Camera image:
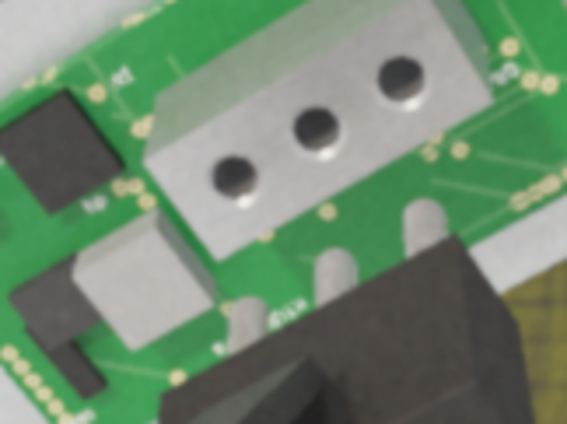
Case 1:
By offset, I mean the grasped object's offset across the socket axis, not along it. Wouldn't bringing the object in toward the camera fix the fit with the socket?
Yes

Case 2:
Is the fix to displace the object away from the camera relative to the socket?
No

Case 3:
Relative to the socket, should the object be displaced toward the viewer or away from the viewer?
Toward the viewer

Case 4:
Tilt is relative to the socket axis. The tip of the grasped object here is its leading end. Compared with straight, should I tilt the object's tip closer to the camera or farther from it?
Farther from the camera.

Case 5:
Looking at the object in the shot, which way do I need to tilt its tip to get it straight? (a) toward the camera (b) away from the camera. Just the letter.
b

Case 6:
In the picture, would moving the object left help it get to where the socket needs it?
Yes
